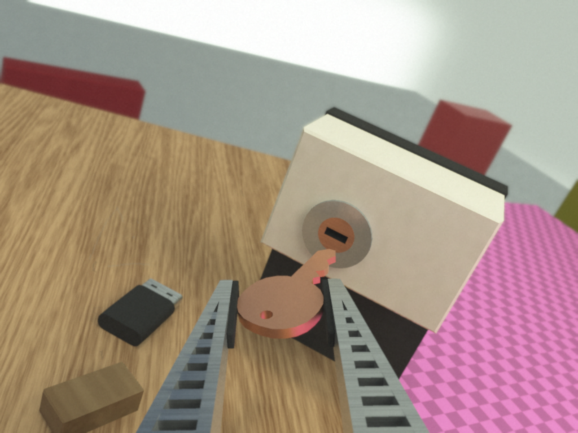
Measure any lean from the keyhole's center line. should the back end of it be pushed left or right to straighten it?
right

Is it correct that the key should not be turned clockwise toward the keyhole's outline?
No

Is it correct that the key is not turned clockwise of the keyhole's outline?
Yes

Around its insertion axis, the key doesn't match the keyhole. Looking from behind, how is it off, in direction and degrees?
Counter-clockwise by 19°

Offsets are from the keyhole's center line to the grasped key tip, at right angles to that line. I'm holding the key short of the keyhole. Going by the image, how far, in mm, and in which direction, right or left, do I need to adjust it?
3.4 mm, left

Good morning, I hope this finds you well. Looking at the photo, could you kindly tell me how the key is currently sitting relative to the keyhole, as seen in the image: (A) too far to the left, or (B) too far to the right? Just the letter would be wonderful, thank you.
B

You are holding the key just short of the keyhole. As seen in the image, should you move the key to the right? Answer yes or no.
No

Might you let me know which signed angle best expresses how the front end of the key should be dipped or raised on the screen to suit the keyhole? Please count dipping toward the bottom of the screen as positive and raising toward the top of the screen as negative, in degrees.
+9°

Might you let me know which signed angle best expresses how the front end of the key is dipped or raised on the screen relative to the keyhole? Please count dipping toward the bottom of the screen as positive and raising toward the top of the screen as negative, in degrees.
-9°

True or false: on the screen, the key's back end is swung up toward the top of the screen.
False
